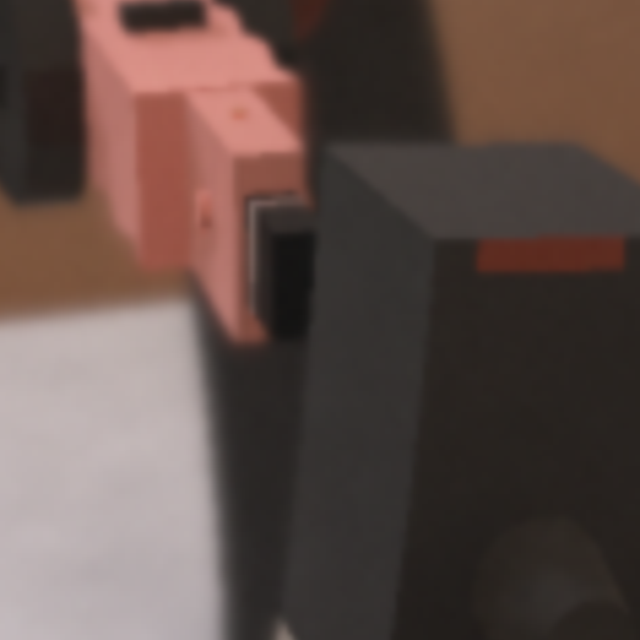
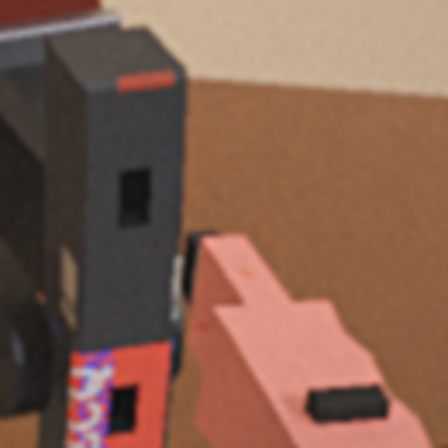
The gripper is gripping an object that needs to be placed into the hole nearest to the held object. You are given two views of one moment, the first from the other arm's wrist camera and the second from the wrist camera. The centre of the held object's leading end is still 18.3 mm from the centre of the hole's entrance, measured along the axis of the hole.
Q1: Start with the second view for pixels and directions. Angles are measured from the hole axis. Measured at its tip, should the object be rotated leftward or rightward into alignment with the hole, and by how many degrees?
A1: Leftward, 2°

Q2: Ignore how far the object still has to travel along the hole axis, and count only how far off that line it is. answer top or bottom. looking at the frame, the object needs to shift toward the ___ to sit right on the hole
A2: bottom

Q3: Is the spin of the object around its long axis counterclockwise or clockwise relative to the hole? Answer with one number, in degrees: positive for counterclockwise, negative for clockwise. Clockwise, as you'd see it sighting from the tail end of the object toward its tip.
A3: -5

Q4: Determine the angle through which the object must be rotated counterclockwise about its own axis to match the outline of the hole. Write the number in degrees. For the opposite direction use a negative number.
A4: +5

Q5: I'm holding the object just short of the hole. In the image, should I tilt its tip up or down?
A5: Up

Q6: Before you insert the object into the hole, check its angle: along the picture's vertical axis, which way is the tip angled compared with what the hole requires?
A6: Down
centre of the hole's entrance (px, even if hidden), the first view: (416, 442)
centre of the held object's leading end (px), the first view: (298, 286)
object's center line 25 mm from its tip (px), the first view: (206, 158)
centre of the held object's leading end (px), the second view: (195, 258)
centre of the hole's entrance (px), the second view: (134, 198)
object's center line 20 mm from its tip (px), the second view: (258, 358)
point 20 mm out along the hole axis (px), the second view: (191, 284)
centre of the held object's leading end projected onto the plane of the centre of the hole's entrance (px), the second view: (142, 181)
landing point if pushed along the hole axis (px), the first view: (404, 403)

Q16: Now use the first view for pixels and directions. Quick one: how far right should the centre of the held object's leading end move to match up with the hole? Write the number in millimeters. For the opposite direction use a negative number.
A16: +1
